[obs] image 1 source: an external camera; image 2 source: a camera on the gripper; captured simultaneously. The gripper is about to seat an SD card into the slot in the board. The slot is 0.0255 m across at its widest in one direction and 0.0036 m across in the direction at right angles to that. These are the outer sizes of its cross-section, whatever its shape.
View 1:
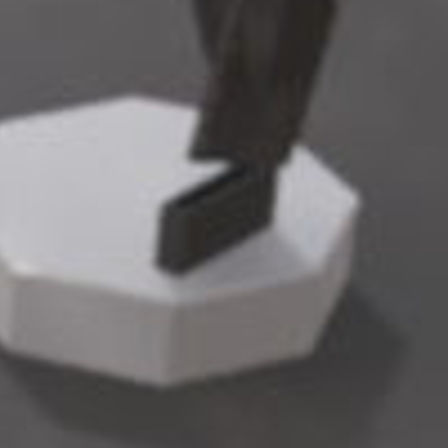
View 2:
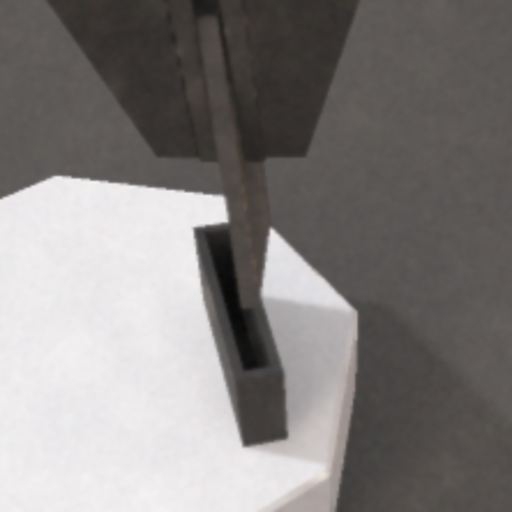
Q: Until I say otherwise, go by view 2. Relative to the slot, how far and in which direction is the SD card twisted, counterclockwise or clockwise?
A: It's twisted 14.8° clockwise.
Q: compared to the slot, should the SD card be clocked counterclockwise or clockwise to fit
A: counterclockwise
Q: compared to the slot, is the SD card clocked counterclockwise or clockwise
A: clockwise
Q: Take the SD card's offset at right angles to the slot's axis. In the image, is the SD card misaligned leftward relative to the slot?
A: No
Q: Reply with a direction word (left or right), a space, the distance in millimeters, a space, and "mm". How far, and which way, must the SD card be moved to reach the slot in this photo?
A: left 3.1 mm
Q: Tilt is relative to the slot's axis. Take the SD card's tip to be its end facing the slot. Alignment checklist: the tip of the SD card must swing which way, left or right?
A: left
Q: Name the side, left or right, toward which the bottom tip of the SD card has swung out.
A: right
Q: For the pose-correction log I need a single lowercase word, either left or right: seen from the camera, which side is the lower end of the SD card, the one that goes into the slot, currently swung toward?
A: right
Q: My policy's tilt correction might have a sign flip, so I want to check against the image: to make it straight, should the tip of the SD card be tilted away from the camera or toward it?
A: The tip should be tilted away from the camera.
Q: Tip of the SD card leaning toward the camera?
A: Yes
